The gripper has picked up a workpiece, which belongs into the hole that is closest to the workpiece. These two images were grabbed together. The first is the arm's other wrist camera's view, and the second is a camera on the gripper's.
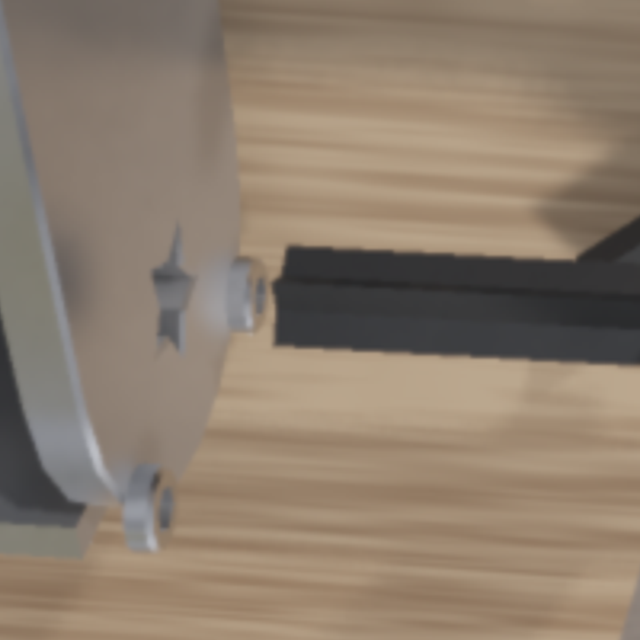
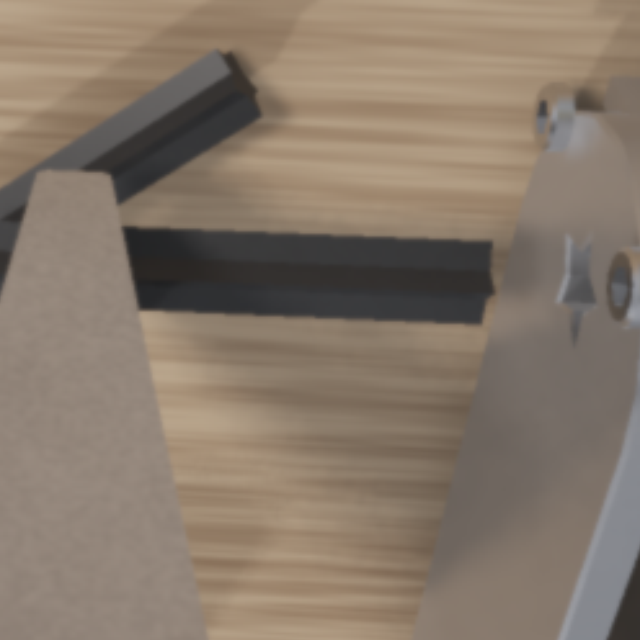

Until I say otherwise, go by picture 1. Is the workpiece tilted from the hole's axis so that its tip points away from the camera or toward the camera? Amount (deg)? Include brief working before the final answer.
Tip at (283, 301)
20 mm back along its center line: (553, 315)
If it were straight, that would be at (552, 317)
The difference has a component of 0.0 px away from the camera
At about 1.51 px/mm, that's 0.0 / 1.51 = 0.0 mm
Its tail end leans asin(0.0 / 20) = 0° that way
Final answer: 0 deg
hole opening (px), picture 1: (173, 297)
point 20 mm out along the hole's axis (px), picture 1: (442, 313)
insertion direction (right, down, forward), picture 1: [-1.00, -0.06, 0.03]
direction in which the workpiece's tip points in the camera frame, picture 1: [-1.00, -0.05, 0.03]
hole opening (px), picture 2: (576, 284)
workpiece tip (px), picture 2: (483, 278)
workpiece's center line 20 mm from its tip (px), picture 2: (258, 269)
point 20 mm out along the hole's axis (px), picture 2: (350, 275)
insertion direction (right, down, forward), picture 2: [1.00, 0.04, -0.04]
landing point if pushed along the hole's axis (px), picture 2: (575, 282)
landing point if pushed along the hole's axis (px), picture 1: (175, 294)
